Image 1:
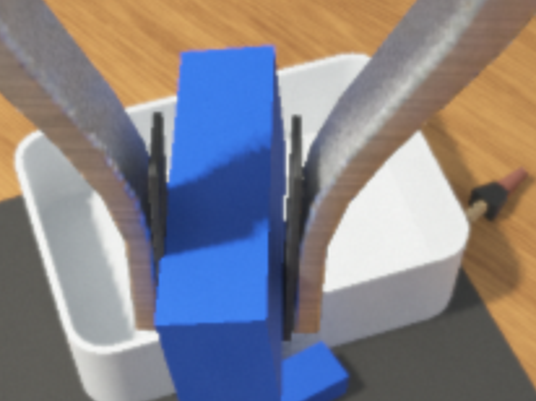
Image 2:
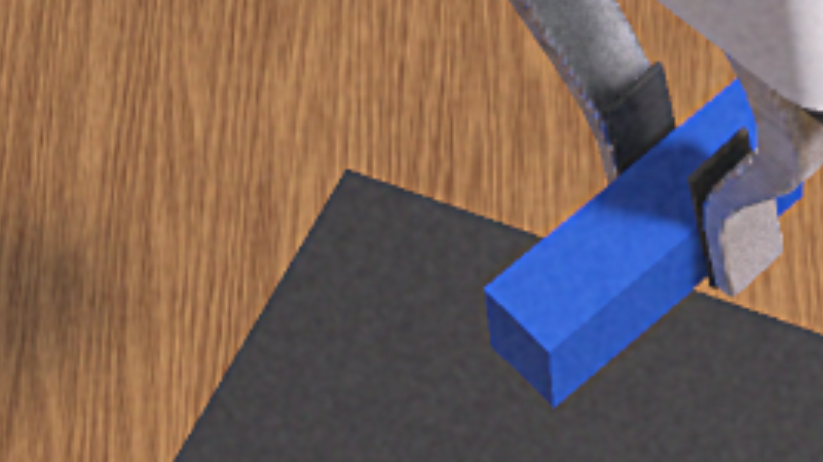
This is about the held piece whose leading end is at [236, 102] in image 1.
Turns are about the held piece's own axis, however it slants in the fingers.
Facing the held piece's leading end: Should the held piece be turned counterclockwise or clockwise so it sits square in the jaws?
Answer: counterclockwise
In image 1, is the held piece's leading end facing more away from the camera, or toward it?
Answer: away
